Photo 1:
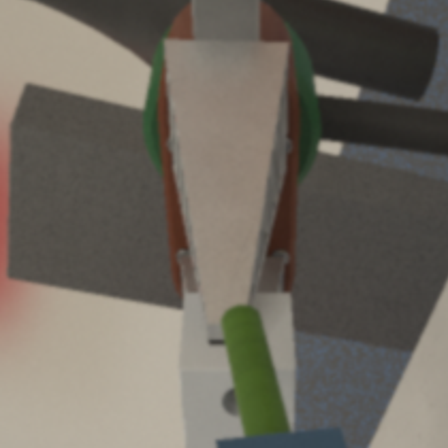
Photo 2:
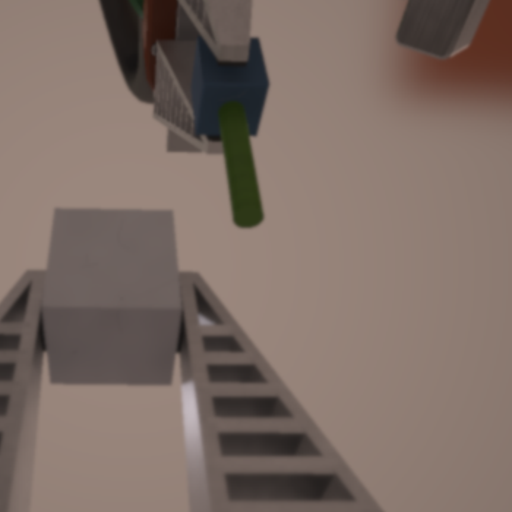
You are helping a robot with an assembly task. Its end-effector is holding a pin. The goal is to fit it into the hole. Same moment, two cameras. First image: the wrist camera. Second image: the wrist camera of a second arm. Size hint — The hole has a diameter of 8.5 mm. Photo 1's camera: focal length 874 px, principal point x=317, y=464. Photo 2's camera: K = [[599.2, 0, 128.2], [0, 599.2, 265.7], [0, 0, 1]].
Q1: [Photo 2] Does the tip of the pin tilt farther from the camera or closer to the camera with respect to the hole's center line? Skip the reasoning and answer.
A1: Farther

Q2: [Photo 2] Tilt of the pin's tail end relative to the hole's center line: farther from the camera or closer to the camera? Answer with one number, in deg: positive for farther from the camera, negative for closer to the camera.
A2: -8

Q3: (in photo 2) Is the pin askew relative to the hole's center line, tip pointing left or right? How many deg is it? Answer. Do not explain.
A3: 2° left

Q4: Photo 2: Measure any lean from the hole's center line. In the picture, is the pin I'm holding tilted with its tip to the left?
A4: Yes

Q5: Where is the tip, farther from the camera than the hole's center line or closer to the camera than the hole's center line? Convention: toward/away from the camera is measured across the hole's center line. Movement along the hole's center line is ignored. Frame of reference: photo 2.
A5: Farther

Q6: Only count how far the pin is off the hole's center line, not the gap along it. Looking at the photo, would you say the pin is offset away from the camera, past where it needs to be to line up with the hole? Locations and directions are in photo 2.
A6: Yes

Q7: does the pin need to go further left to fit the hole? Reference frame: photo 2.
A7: yes

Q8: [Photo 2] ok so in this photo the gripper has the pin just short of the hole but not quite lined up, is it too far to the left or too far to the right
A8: too far to the right
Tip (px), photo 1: x=241, y=321
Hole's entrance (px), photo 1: x=242, y=402
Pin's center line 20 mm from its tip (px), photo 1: x=258, y=394
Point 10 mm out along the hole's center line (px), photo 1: x=242, y=435
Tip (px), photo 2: x=248, y=218
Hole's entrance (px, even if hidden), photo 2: x=129, y=246
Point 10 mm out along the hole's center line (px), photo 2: x=129, y=216
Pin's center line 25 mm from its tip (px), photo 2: x=236, y=144
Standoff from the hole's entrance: 10 mm
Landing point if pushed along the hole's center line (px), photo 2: x=255, y=248
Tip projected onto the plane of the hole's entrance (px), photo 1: x=241, y=289
